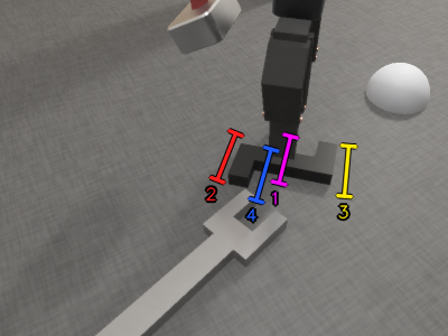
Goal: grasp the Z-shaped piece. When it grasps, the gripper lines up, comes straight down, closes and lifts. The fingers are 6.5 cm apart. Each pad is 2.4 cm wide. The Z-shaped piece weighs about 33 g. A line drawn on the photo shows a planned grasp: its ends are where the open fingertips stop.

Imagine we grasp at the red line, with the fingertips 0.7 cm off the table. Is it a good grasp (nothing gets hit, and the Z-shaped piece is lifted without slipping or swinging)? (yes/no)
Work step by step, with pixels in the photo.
Open fingertips: (217, 179) and (235, 133)
Way in: clear.
The fingers overlap it by 0.7 cm from their tips.
They meet a corner or a slope.
That's too steep for friction to hold.
Answer: no
